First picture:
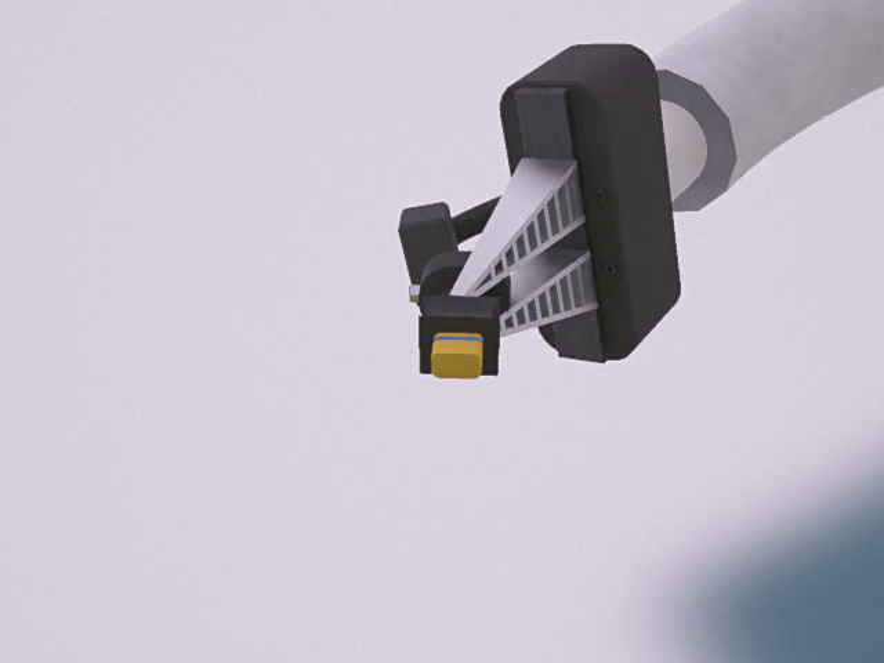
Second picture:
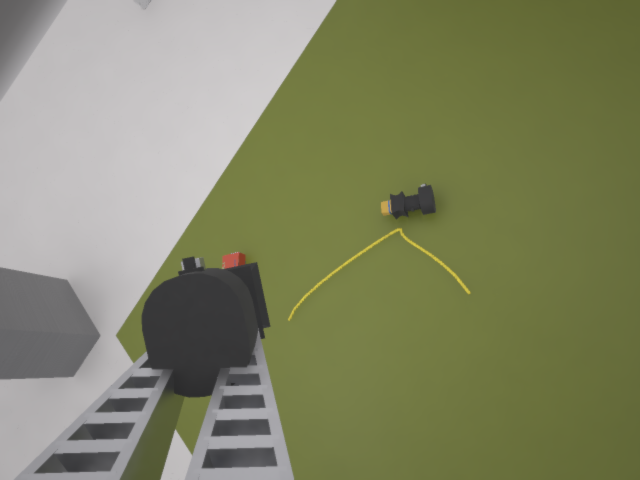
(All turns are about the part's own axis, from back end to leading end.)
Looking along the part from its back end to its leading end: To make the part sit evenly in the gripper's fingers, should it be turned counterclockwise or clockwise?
Clockwise

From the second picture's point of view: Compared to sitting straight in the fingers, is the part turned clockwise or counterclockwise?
Counterclockwise

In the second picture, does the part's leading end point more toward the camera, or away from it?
Away
